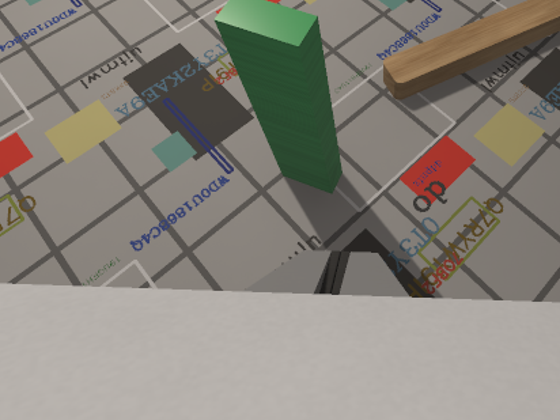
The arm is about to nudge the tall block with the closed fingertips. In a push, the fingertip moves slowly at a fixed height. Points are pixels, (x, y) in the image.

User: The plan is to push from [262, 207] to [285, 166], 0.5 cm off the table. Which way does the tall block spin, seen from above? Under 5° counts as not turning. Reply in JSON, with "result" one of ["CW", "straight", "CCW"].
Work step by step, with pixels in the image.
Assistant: In the image, it goes mostly up.
The center of mass is at [295, 116]. Projected to the push's height, it's at [311, 170].
The push's line passes left of the center of mass.
Pushing up, left of the center of mass, turns it clockwise.
Answer: {"result": "CW"}
